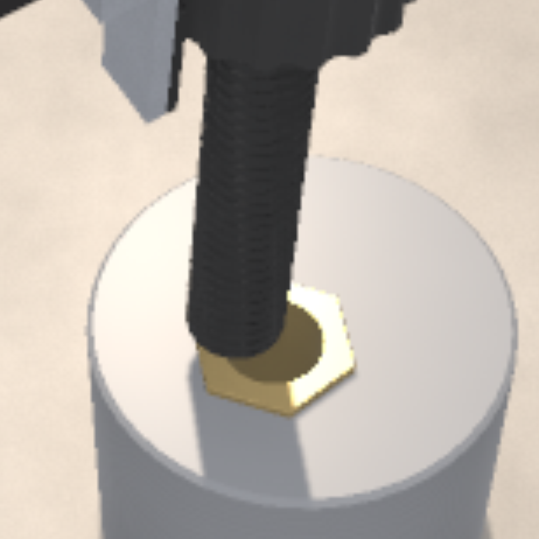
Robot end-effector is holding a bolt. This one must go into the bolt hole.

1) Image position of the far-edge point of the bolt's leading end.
[236, 284]
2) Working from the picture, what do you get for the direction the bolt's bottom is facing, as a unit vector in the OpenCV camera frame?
[-0.06, 0.56, 0.83]
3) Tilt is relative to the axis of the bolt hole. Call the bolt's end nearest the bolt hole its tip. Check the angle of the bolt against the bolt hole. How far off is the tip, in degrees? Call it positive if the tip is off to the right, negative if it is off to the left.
-3°
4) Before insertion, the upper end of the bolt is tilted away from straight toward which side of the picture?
Right
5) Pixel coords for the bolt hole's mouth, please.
[273, 341]
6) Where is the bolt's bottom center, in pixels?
[235, 321]
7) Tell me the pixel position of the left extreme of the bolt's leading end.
[189, 318]
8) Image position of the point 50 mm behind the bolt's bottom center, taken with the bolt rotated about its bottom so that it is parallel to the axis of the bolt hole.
[237, 159]
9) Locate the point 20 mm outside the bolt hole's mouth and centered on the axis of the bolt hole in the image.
[275, 281]
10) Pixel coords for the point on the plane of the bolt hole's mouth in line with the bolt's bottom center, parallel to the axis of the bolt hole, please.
[234, 339]
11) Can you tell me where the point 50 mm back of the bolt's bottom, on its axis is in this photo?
[253, 156]
